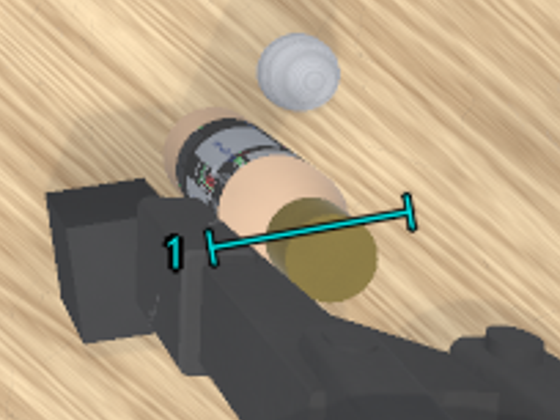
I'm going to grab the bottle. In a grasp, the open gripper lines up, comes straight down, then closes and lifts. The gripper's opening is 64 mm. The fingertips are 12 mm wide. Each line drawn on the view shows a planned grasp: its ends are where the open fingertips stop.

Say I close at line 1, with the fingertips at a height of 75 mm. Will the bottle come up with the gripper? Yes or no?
Yes
